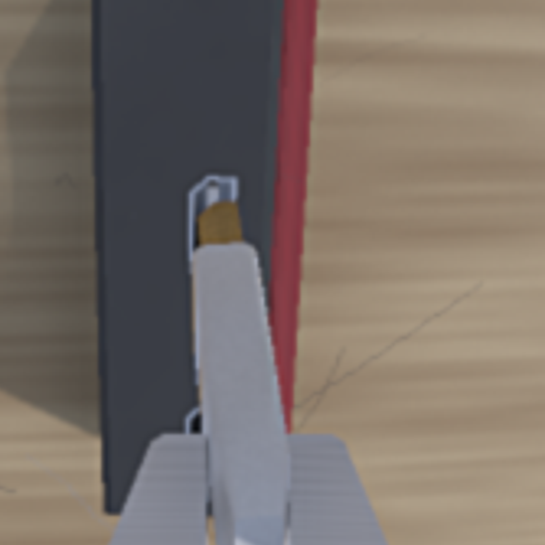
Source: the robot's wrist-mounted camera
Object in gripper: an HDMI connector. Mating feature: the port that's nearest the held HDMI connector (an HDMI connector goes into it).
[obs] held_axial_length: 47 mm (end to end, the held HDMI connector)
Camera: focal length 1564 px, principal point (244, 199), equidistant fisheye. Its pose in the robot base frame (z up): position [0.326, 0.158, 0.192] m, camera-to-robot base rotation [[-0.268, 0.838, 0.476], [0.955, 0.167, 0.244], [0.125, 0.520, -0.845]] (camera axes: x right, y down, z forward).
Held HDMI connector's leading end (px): (217, 248)
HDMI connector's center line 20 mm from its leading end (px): (232, 361)
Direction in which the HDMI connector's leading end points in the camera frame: [-0.10, -0.59, 0.80]
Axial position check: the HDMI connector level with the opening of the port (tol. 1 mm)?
No
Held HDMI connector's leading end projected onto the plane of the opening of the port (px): (219, 167)
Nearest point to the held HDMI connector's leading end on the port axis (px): (209, 311)
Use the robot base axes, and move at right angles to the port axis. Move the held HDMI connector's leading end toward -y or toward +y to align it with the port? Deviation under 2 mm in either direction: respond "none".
none
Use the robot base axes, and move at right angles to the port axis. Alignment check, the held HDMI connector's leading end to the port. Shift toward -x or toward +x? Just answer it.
+x
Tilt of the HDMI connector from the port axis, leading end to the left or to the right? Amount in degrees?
6 degrees left
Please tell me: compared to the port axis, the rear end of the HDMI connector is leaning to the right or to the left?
Right
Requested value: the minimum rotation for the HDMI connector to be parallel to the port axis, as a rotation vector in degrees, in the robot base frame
[7, -3, -1]
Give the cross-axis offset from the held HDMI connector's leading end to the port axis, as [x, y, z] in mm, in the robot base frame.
[9.1, 1.5, -0.1]
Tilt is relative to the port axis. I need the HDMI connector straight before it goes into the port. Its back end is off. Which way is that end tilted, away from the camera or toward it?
Away from the camera.
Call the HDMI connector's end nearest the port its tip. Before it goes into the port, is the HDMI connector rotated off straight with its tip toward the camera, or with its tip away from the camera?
It's rotated with its tip toward the camera.
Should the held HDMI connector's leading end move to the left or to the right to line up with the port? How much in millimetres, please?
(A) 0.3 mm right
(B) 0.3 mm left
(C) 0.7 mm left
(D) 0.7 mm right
C
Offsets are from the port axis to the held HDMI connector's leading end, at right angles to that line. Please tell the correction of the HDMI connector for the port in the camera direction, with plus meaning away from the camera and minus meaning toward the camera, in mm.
+9.2 mm
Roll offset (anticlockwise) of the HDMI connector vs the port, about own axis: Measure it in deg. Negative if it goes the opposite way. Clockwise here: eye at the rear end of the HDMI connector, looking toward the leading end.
2
